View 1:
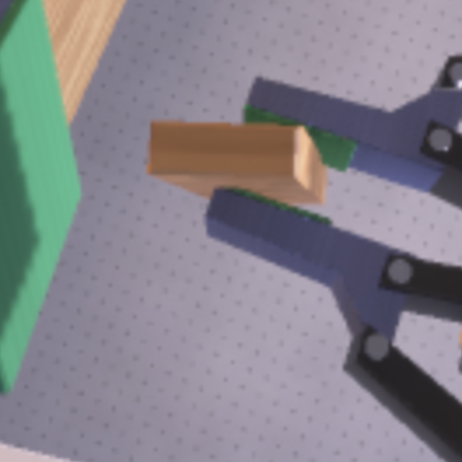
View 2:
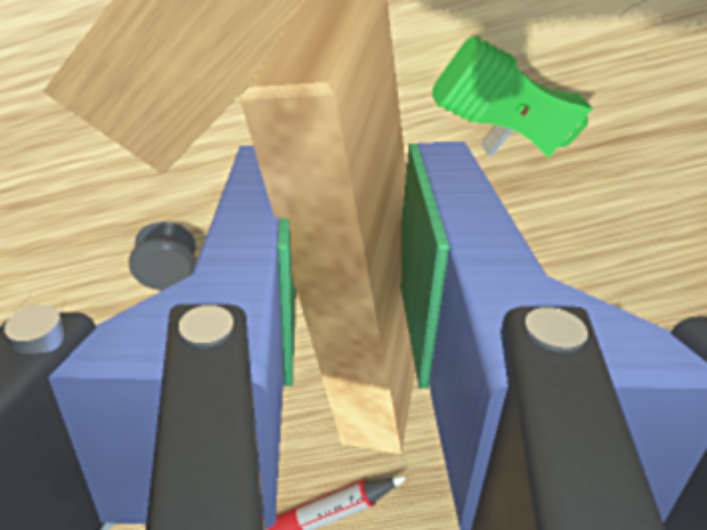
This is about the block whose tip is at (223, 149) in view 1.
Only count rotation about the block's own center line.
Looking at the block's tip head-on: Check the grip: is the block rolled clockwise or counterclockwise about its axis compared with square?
counterclockwise
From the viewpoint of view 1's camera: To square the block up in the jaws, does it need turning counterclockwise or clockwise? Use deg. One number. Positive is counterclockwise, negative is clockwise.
-14.8
